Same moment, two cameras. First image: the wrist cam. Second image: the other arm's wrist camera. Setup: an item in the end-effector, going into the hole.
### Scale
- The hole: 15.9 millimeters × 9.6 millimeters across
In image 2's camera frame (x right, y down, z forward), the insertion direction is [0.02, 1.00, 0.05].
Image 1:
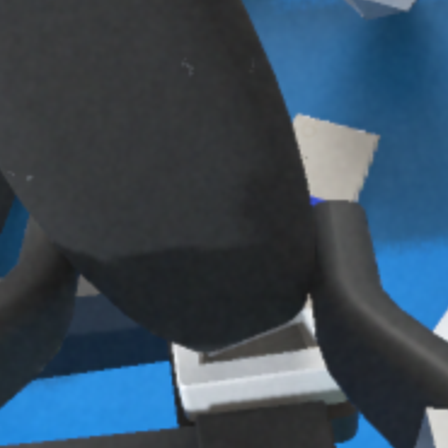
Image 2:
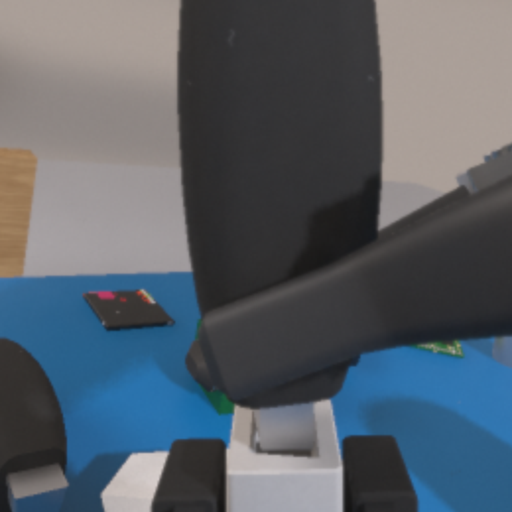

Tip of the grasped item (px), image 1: (249, 316)
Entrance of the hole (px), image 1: (255, 323)
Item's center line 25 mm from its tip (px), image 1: (197, 220)
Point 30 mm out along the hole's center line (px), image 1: (241, 196)
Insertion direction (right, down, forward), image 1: [0.19, 0.54, 0.82]
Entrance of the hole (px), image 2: (283, 429)
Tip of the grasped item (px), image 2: (280, 424)
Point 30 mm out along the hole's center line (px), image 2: (280, 244)
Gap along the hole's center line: 1.2 mm
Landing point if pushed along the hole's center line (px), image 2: (280, 431)
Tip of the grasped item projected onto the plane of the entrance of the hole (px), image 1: (249, 320)

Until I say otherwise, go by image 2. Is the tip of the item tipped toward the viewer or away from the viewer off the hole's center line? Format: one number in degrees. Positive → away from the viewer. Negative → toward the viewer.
11

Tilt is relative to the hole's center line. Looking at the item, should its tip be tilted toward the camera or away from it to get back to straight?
toward

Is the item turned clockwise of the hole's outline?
No.

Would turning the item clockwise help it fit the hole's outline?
Yes.

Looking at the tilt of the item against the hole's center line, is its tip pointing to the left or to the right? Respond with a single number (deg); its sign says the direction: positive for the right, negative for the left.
0
